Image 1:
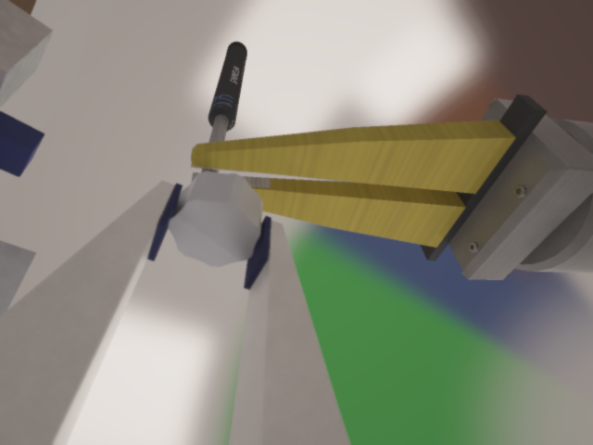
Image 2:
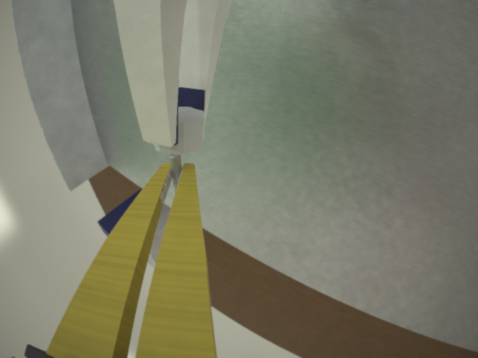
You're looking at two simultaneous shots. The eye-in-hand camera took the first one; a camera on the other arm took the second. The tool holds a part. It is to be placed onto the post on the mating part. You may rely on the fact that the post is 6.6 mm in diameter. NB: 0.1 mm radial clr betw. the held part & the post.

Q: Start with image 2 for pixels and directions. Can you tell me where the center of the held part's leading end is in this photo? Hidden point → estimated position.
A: [178, 142]
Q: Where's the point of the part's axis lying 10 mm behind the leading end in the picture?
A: [178, 124]
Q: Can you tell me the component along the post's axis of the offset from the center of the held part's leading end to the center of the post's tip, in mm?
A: 12 mm
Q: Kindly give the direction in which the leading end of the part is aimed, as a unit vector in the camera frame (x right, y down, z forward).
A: [-0.10, 0.84, 0.53]
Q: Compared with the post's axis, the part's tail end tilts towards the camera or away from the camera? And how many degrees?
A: away, 1 degree
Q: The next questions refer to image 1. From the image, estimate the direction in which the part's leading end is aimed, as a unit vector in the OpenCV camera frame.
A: [0.01, -0.64, 0.77]
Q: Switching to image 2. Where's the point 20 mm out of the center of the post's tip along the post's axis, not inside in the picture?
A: [171, 122]
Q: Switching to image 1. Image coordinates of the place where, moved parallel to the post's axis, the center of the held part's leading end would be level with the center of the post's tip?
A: [225, 184]
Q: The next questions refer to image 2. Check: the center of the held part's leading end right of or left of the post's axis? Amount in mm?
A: right, 3 mm
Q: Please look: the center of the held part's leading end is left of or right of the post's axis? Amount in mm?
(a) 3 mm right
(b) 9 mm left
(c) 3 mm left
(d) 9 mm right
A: a
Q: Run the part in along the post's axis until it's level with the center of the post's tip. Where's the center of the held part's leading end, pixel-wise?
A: [180, 161]
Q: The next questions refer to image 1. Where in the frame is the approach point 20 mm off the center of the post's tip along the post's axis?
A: [196, 229]
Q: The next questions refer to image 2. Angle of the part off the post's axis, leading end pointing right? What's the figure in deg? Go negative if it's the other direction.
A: -5
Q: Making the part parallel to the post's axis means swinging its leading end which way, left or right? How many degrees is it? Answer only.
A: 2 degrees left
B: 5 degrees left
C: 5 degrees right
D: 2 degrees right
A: C
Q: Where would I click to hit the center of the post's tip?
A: [174, 154]
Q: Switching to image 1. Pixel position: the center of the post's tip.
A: [205, 191]
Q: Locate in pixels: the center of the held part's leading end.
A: [222, 204]
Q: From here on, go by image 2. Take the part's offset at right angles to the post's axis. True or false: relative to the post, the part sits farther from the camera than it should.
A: False
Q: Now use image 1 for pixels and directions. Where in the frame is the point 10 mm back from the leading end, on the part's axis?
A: [217, 223]
